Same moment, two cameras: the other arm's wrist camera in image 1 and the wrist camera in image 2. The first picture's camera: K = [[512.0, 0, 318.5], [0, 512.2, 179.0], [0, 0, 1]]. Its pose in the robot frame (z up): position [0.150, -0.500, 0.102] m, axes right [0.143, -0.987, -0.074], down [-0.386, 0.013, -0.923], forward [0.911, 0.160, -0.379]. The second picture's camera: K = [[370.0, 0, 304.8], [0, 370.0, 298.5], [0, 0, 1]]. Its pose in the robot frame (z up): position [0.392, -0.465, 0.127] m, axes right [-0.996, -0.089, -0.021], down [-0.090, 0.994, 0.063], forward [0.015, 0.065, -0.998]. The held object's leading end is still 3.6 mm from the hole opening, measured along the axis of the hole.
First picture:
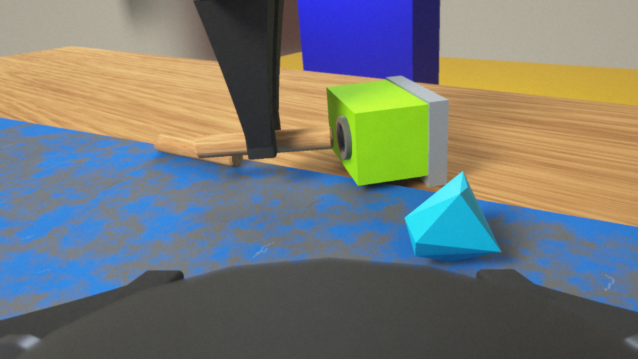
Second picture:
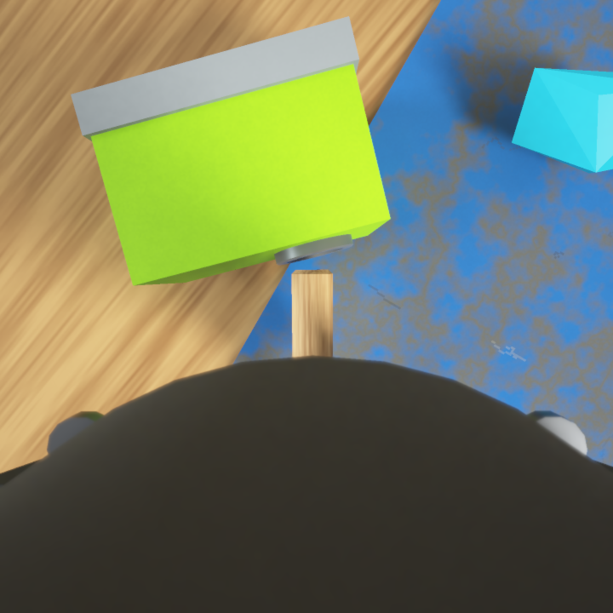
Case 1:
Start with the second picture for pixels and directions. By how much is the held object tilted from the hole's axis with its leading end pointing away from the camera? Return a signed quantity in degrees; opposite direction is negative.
-1
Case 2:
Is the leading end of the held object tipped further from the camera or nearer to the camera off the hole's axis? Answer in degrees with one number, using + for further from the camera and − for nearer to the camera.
-1
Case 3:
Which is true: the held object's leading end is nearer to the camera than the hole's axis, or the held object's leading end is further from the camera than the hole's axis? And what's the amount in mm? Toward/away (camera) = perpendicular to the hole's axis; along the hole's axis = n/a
Nearer, 0.4 mm
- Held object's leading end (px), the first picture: [332, 137]
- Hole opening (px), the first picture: [340, 138]
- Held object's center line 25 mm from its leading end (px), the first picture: [283, 141]
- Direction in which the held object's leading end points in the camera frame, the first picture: [0.99, -0.07, -0.08]
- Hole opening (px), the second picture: [315, 255]
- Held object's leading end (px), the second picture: [312, 269]
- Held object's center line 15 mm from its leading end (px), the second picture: [312, 323]
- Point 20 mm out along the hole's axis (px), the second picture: [332, 325]
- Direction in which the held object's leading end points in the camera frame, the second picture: [-0.01, -1.00, -0.08]
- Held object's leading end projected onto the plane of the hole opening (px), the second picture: [308, 257]
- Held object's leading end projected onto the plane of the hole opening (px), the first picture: [339, 136]
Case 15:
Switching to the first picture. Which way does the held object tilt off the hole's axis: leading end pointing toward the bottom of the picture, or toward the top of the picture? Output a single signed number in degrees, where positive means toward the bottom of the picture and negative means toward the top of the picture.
+3
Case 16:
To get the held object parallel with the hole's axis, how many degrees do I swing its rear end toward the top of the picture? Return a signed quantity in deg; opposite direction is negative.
-3
